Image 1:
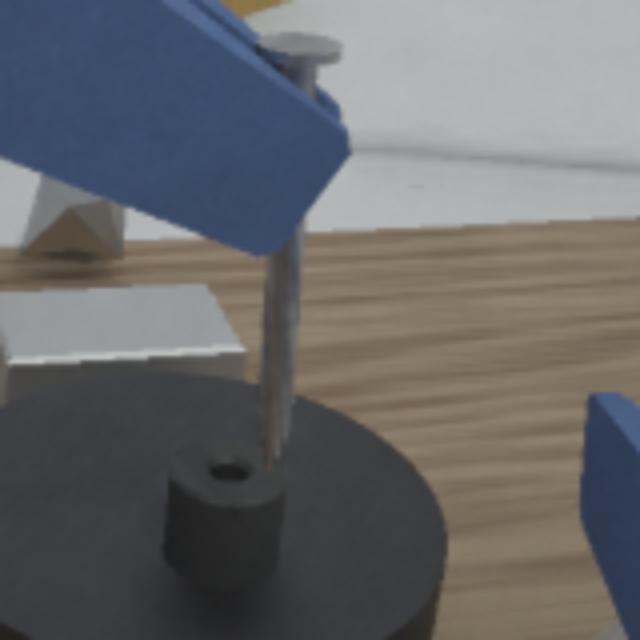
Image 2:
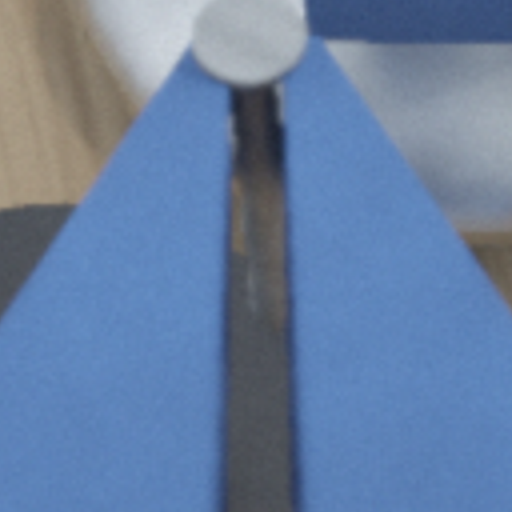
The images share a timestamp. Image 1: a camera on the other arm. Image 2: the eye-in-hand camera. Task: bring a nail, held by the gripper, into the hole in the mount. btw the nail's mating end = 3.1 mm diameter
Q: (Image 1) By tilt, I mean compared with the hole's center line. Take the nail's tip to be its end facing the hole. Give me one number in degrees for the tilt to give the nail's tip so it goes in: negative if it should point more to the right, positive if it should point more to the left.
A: +2°
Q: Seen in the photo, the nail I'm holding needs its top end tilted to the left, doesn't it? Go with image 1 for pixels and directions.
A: No
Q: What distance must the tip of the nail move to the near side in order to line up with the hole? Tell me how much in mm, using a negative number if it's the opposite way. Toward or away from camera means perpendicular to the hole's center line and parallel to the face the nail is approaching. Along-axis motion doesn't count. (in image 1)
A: -9.7
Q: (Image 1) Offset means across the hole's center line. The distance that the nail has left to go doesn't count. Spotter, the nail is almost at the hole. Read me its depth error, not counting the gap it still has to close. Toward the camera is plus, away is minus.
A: +9.7 mm
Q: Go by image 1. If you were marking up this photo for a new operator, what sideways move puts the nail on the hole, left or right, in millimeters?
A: Left, 3.8 mm
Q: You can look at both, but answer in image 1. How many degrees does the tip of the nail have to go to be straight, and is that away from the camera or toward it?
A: 2°, away from the camera
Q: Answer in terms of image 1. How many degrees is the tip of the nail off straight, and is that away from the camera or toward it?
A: 2°, toward the camera
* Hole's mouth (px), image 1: (229, 468)
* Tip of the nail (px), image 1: (270, 470)
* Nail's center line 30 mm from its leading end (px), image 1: (292, 150)
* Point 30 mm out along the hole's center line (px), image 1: (260, 183)
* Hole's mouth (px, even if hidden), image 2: (142, 406)
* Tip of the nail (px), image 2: (274, 331)
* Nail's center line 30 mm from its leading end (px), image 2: (255, 114)
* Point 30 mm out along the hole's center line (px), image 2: (121, 192)
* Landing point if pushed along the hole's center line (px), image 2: (274, 374)
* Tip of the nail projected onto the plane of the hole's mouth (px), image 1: (263, 532)
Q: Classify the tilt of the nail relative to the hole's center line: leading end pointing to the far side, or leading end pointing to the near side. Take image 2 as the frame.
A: Far side
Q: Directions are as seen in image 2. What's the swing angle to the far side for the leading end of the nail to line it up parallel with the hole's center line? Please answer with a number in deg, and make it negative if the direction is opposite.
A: -2
